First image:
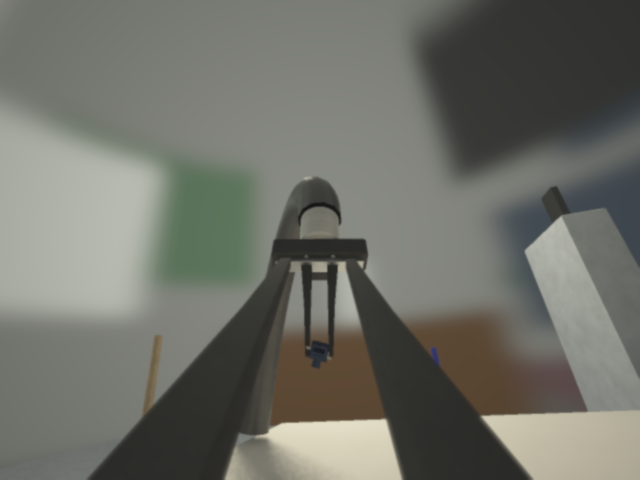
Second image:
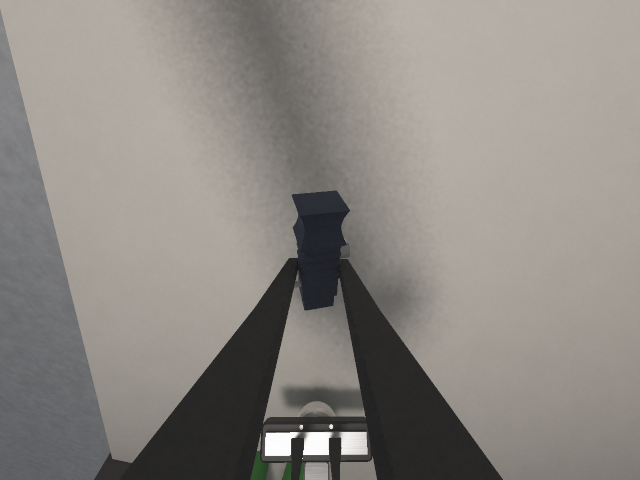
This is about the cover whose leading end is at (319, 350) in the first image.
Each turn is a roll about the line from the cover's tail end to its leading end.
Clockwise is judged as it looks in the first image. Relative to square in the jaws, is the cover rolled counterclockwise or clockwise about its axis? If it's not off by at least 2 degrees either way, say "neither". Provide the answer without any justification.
clockwise
